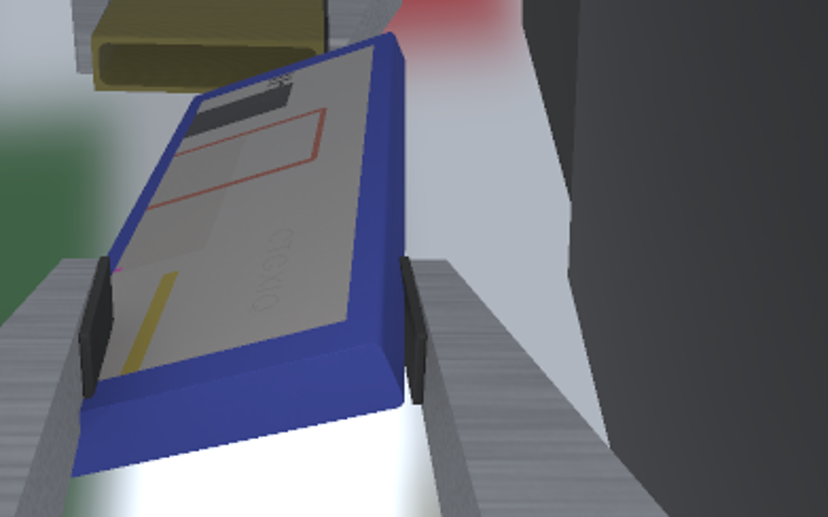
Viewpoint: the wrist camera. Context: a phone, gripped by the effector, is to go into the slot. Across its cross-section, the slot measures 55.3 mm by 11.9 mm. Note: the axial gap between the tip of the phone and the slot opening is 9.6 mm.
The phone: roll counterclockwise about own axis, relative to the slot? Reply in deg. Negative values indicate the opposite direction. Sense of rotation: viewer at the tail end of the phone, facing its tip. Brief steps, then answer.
Across its tip, its midline runs from (198, 113) to (400, 48)
Matched to the slot, that would run from (189, 73) to (408, 90)
So it's rolled about 23° counterclockwise
Answer: +23
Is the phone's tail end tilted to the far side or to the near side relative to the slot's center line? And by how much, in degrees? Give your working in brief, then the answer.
Tip at (296, 81)
50 mm back along its center line: (260, 203)
If it were straight, that would be at (290, 218)
The difference has a component of 9.0 px to the near side
At about 4.76 px/mm, that's 9.0 / 4.76 = 1.9 mm
Its tail end leans asin(1.9 / 50) = 2° that way, so its tip points to the far side
Answer: near side, 2°
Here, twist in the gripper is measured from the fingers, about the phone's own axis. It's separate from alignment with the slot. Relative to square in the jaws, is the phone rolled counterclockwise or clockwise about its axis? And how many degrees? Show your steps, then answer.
Across its tip, its midline runs from (198, 113) to (400, 48)
Square in the fingers, that would run from (189, 74) to (408, 89)
So it's rolled about 23° counterclockwise
Answer: counterclockwise, 23°
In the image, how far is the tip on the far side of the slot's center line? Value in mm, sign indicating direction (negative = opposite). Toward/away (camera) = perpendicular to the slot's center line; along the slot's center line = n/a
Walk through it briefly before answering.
Tip at (296, 81), slot at (207, 66)
Gap along the axis ≈ 9.6 mm
Pushed straight in, it lands at (297, 62)
Its miss has a component of 17.6 px to the near side
Scale that way ≈ 3.61 px/mm
Offset = 17.6 / 3.61 = 4.9 mm
Answer: -4.9
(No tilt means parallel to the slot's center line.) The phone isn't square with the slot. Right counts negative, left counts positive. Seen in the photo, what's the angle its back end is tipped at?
7°
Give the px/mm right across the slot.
4.0
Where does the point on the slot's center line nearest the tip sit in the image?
(202, 85)
